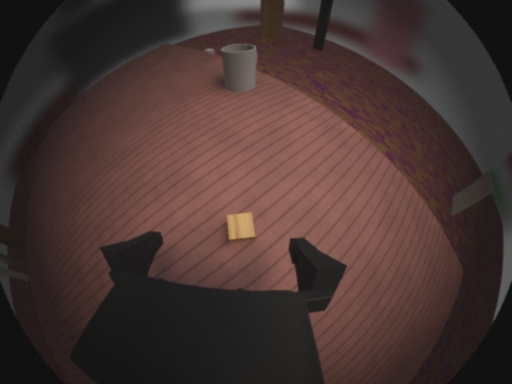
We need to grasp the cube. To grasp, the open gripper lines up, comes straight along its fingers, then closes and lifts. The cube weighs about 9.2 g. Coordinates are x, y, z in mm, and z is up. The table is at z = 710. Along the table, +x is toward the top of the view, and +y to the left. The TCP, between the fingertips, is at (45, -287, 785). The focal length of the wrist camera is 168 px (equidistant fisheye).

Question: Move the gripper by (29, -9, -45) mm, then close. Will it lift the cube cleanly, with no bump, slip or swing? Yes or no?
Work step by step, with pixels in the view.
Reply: Open fingertips: (196, 218) and (287, 220)
Their height above the table: 30 mm
Way in: clear.
Between the pads: nothing. They close 2 mm to the side of it.
Answer: No

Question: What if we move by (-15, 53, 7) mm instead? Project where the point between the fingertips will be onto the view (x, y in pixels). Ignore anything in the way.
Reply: (146, 255)

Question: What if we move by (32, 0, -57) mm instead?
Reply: (233, 219)

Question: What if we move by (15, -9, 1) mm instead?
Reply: (235, 220)

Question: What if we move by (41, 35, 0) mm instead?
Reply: (182, 188)
